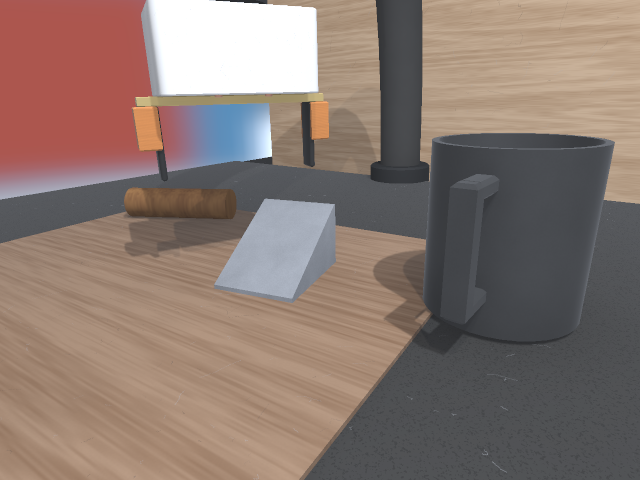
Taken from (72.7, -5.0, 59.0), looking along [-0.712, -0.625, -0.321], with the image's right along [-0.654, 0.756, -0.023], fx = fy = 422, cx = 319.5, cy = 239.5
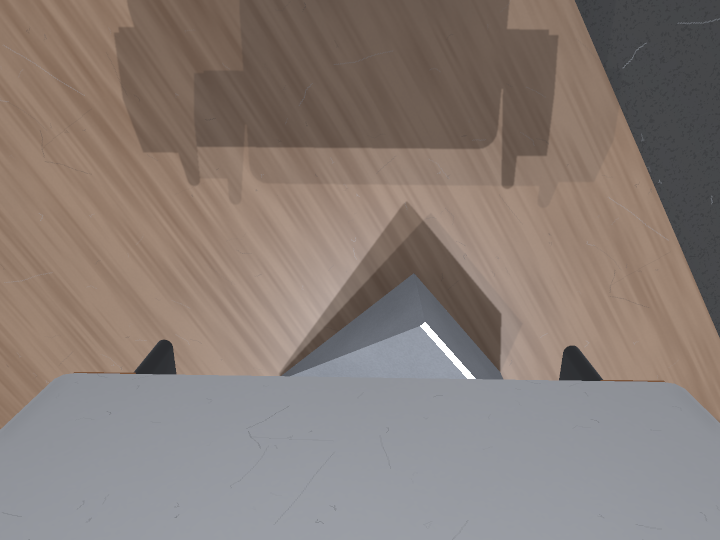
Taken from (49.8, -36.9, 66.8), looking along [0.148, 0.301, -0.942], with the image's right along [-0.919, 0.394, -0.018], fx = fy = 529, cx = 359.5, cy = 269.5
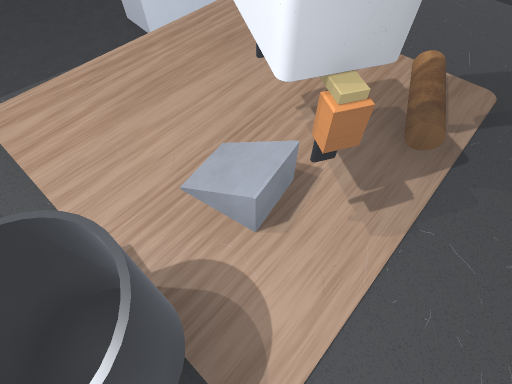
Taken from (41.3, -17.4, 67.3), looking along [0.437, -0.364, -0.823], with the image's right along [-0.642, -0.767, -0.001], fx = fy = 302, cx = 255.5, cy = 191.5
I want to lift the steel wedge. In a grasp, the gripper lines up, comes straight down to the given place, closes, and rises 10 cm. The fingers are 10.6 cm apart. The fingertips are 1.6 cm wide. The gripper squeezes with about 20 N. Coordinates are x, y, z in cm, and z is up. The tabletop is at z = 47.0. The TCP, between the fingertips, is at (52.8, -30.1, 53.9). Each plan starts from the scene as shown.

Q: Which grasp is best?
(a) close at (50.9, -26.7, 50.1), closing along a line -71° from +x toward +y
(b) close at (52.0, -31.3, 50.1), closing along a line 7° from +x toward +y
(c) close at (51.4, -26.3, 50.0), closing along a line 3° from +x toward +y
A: (a)

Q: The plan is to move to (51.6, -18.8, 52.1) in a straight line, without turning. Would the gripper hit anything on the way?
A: Yes.

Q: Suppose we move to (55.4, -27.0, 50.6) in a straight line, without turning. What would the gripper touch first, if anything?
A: The steel wedge

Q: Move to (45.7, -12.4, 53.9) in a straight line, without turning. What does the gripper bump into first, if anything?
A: The mug
